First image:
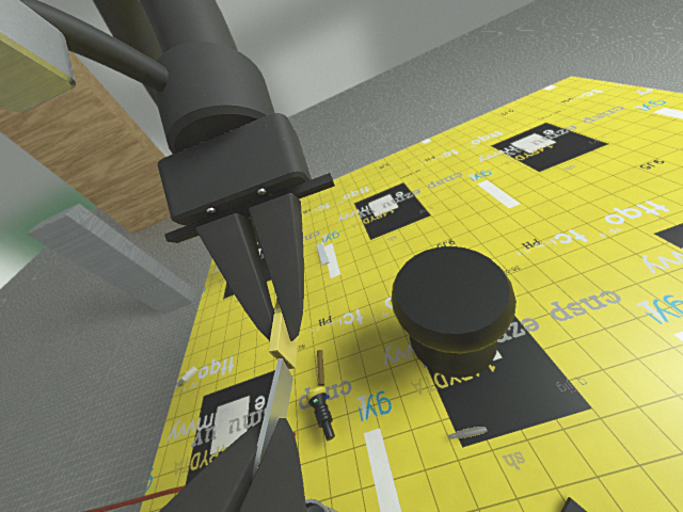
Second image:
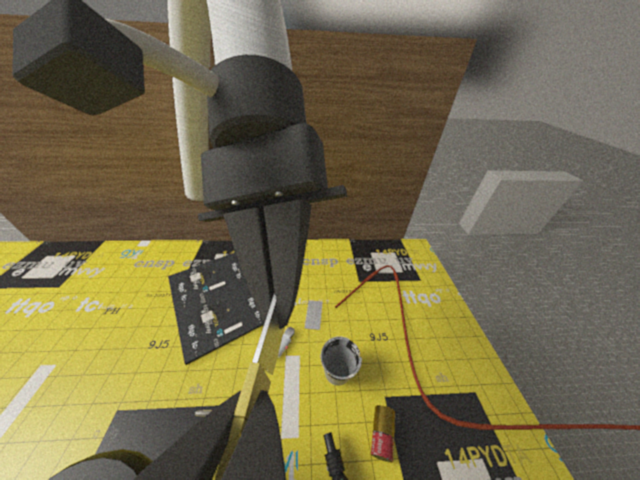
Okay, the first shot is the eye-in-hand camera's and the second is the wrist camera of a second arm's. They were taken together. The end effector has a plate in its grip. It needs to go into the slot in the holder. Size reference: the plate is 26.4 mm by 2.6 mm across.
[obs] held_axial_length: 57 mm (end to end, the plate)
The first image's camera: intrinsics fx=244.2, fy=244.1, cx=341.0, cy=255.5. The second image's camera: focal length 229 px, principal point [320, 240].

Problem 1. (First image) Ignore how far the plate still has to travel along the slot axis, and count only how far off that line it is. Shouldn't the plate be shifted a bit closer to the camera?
Yes
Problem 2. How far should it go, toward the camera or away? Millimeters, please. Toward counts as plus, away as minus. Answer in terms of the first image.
+3.5 mm
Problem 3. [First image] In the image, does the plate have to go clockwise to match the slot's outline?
No.
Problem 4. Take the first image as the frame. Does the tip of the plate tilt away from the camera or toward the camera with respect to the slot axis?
Away
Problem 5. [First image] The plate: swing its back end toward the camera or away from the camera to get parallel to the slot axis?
Away
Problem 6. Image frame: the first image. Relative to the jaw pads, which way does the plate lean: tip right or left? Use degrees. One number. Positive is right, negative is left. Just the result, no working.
+3
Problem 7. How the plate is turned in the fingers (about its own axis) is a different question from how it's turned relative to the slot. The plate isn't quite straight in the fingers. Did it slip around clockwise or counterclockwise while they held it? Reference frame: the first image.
It slipped around counterclockwise, 4 degrees.
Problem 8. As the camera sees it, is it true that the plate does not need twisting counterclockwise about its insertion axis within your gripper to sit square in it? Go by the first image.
Yes
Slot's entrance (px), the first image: [282, 360]
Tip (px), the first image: [286, 368]
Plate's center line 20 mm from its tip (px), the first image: [278, 406]
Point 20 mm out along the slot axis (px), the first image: [278, 398]
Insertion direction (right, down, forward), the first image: [-0.05, -0.71, 0.70]
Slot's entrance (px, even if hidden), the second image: [261, 372]
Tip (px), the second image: [263, 369]
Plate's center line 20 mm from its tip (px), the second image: [272, 336]
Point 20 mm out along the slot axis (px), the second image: [270, 339]
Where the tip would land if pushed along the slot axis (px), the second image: [261, 375]
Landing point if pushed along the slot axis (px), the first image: [286, 362]
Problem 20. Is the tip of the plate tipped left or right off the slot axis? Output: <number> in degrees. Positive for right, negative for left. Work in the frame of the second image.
-1
